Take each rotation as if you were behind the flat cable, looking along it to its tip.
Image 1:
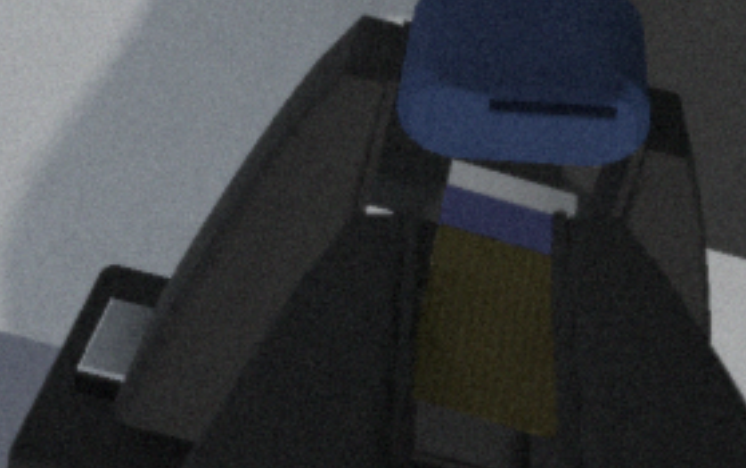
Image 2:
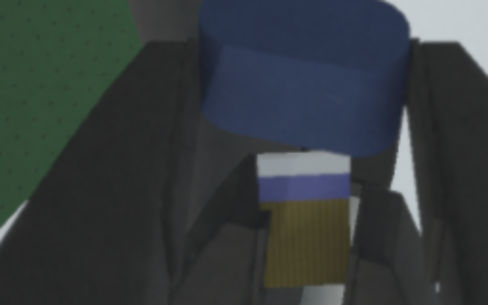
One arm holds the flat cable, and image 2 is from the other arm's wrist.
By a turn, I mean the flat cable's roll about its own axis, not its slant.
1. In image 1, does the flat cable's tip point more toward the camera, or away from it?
Away

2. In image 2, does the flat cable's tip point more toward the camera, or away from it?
Toward

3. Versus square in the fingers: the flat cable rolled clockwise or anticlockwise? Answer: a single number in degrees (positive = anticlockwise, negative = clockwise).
-14
